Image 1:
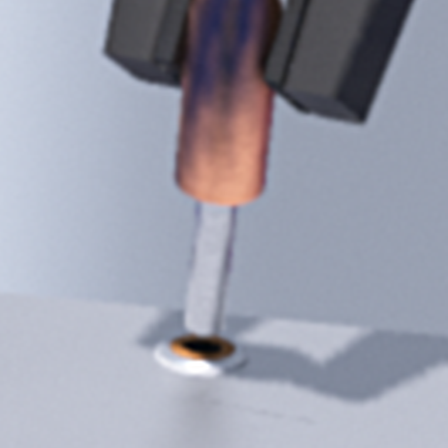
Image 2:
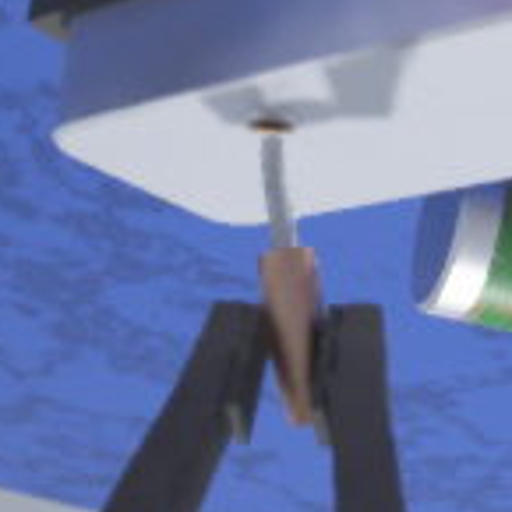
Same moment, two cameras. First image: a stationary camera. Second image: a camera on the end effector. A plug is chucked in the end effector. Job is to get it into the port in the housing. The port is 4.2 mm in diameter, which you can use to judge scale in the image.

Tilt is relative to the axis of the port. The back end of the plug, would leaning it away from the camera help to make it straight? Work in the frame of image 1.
Yes
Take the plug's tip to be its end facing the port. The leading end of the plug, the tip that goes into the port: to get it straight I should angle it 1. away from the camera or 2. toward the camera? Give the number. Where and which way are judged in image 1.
2
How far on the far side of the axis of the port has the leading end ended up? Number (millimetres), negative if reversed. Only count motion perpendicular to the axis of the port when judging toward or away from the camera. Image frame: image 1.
0.0
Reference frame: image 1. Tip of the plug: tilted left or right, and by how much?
Left by 3°
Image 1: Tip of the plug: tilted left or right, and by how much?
Left by 3°
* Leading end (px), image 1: (204, 329)
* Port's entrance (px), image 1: (202, 347)
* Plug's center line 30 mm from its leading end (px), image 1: (230, 75)
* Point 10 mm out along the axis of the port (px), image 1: (207, 258)
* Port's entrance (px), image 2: (270, 125)
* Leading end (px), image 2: (270, 138)
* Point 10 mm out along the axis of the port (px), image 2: (268, 187)
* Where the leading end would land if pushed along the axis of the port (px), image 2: (271, 125)
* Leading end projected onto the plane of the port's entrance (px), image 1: (203, 347)
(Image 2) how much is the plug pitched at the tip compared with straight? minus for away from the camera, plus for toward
+6°
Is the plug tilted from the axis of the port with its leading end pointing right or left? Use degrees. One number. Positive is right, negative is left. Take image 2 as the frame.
-9
